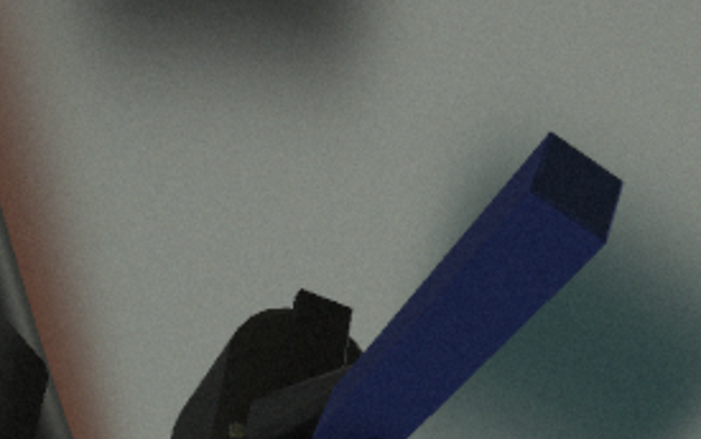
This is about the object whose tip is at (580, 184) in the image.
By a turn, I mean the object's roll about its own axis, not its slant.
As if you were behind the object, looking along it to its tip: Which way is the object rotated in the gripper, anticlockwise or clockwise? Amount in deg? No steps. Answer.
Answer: 13° anticlockwise

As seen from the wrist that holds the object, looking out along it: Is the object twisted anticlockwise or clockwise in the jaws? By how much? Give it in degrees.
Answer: 13° anticlockwise

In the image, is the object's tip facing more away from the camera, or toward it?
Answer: toward
